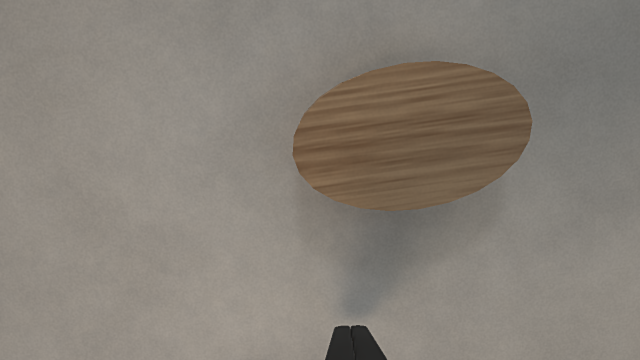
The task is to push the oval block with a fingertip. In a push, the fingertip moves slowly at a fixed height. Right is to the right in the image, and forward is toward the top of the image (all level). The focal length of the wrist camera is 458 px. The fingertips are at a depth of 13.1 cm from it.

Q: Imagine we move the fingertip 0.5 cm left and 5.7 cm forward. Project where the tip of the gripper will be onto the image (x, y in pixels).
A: [332, 134]

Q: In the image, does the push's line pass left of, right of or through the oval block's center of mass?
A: Left of it

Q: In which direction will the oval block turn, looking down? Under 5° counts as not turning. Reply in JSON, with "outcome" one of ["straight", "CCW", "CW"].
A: {"outcome": "CW"}
